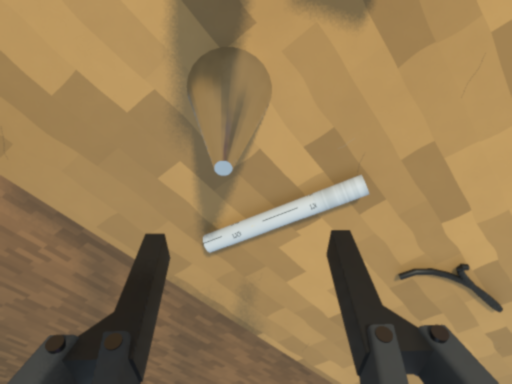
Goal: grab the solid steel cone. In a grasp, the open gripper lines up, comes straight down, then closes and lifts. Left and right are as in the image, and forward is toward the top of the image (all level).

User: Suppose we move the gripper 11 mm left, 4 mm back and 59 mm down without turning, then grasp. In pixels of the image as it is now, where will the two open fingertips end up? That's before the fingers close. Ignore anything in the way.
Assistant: (168, 167) and (285, 165)

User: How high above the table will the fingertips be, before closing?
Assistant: 65 mm

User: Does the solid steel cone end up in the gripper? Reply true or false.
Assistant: false

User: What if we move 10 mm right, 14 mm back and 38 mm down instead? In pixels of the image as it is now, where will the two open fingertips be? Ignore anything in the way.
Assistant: (207, 207) and (330, 205)

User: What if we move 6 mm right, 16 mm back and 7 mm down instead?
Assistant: (191, 260) and (334, 257)

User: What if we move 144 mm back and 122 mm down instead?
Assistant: (216, 254) and (281, 253)

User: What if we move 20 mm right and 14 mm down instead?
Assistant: (222, 219) and (369, 216)

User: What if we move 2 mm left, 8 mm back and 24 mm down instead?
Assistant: (175, 219) and (310, 216)

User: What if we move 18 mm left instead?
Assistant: (120, 247) and (281, 244)

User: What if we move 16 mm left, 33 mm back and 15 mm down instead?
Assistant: (150, 270) and (279, 268)
